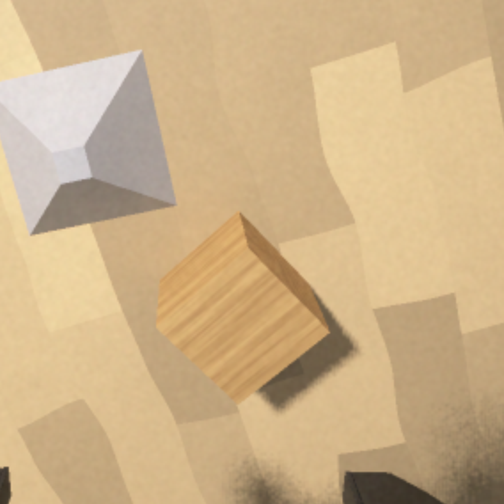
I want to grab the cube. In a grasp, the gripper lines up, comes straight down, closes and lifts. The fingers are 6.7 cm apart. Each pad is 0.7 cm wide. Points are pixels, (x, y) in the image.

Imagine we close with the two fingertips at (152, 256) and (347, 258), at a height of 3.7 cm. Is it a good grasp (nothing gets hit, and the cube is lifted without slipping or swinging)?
No.
